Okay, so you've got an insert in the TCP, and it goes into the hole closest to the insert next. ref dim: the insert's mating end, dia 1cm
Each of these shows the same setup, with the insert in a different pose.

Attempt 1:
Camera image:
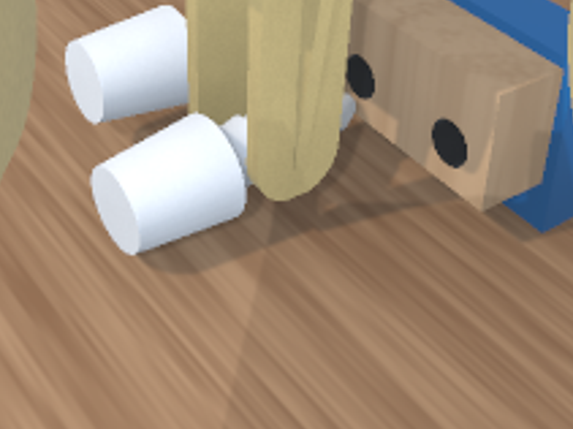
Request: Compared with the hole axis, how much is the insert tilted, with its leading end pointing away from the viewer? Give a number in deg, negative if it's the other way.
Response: 0
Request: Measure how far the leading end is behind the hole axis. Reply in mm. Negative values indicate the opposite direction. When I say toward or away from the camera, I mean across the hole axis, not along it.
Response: 4.0
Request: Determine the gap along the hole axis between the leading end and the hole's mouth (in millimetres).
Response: 2.6 mm

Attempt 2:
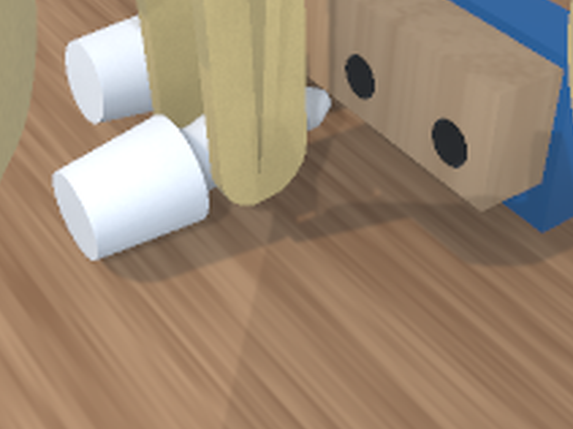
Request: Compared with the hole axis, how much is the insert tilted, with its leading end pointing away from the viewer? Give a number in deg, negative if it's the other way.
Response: -4
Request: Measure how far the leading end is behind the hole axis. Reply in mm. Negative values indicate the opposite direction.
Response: 0.9
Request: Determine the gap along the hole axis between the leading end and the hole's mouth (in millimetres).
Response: 10.6 mm

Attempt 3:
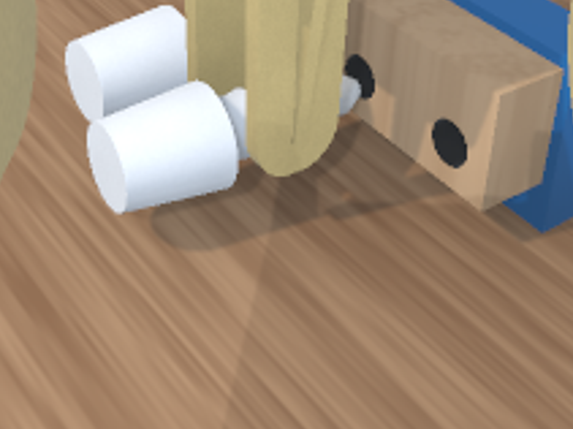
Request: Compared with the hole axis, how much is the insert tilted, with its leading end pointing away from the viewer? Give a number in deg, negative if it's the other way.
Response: -2
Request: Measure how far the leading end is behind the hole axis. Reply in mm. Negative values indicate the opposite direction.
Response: 1.5
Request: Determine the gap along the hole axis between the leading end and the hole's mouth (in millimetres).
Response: 1.4 mm

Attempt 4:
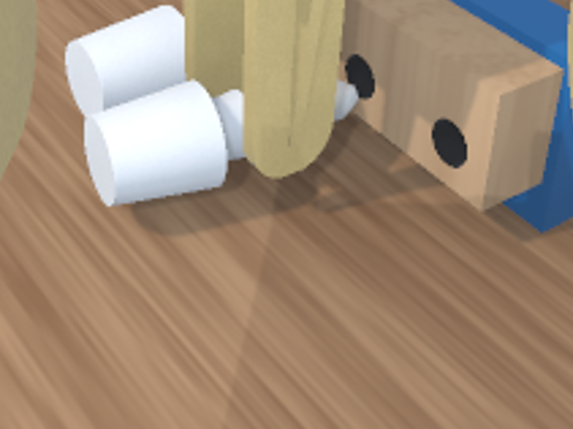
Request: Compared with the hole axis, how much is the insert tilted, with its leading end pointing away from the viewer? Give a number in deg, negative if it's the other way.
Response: -5
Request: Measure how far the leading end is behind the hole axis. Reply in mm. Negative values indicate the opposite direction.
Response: 4.8
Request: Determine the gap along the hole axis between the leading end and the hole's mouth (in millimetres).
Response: 0.4 mm

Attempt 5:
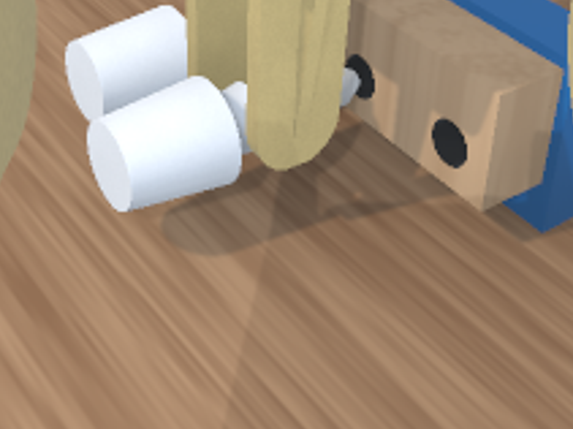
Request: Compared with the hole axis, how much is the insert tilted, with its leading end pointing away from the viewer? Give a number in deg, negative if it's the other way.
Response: 0
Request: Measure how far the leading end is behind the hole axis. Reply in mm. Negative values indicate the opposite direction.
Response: 0.0
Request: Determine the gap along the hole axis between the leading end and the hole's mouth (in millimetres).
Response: 2.0 mm

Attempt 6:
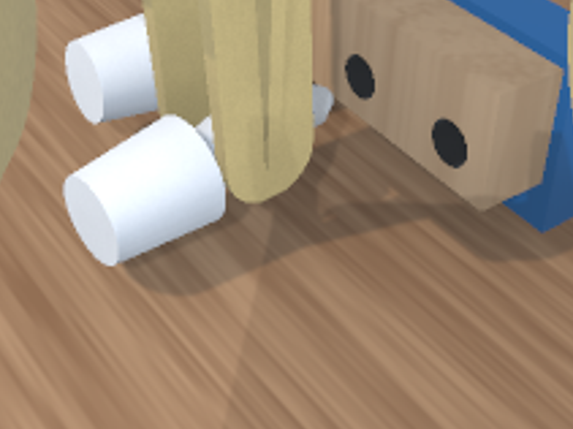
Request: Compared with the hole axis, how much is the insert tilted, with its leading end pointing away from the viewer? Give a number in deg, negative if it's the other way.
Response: 2
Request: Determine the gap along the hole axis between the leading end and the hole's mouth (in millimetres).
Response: 10.3 mm

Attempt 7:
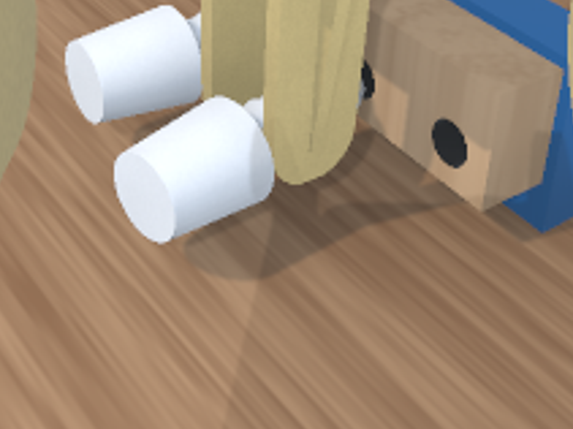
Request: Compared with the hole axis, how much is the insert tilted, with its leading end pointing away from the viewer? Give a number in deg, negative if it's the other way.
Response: 8
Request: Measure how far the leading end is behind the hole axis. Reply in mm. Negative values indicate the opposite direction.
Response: 1.4
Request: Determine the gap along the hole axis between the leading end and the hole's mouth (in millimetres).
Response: 0.5 mm

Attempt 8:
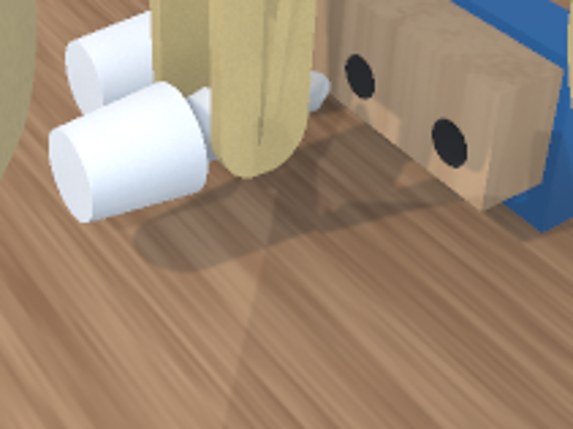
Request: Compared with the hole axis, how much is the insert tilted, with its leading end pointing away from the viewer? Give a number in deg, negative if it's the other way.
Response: 1
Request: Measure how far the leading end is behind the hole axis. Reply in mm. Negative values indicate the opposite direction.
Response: -1.2
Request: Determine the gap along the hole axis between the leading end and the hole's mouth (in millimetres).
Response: 10.7 mm
